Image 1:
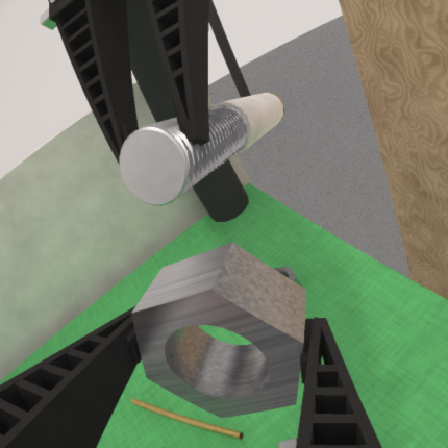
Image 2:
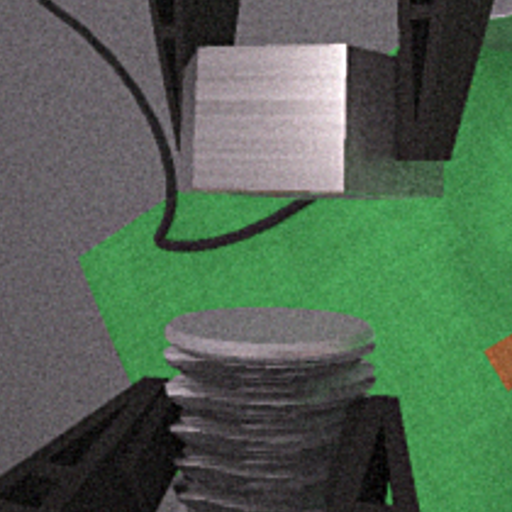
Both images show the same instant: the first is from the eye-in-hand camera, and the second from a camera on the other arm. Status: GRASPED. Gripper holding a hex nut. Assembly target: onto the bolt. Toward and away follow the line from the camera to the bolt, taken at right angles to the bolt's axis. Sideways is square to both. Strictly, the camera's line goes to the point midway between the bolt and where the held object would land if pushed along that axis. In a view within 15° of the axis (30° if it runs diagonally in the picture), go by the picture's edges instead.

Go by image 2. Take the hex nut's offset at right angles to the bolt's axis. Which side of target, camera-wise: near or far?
Far.
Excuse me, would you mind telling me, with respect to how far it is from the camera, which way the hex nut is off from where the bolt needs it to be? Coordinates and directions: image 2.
Too far from the camera
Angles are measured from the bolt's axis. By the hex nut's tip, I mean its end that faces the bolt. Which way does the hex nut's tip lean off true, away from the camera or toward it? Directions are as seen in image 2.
Toward
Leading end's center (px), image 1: (232, 311)
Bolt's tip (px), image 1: (151, 168)
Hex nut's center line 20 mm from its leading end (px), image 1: (216, 364)
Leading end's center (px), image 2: (305, 196)
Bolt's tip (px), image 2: (269, 323)
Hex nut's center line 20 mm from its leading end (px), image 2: (308, 71)
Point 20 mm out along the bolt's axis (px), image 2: (268, 140)
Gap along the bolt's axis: 12.4 mm
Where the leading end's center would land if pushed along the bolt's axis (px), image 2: (305, 273)
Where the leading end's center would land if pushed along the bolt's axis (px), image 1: (242, 288)
